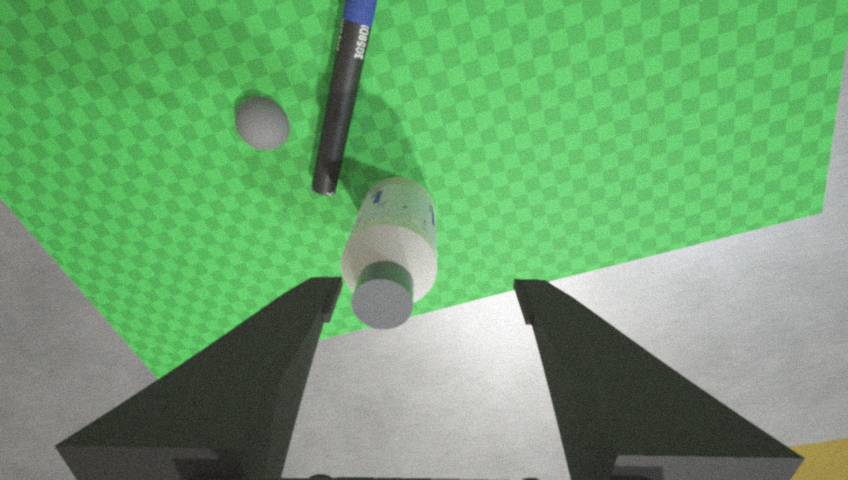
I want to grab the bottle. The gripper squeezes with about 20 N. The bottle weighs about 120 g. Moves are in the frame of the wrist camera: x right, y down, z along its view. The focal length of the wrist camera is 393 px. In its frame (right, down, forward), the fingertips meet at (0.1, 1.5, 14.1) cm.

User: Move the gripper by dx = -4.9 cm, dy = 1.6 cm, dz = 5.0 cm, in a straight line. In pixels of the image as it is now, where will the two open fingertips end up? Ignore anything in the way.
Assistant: (263, 302) and (389, 304)

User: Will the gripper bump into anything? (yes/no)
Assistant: yes
